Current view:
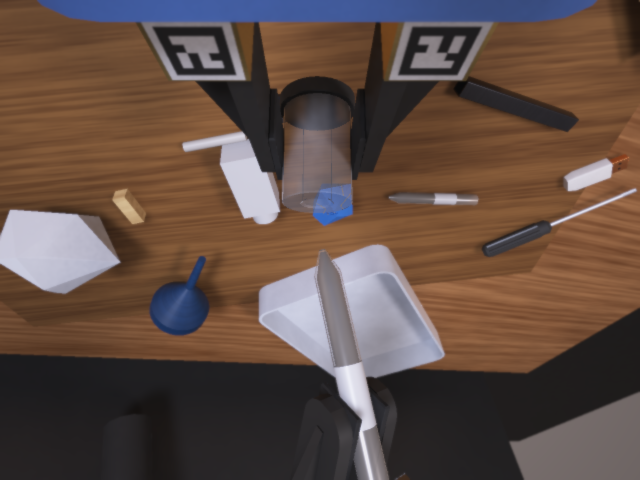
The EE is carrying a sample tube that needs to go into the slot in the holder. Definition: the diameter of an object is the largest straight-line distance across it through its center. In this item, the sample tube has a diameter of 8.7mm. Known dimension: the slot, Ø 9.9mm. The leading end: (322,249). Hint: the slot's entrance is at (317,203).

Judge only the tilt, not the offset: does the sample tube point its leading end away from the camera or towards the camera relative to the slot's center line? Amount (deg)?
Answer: 0 deg
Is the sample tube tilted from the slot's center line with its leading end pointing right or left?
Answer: Left
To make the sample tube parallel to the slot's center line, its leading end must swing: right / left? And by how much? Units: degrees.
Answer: Right, 12 deg
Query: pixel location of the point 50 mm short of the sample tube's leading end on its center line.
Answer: (358,412)
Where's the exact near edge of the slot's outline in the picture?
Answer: (317,199)
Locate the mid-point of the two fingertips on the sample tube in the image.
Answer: (355,394)
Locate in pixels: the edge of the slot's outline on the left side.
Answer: (302,203)
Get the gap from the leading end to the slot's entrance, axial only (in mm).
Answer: 15.9 mm
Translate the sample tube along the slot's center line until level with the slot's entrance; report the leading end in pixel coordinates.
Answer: (322,202)
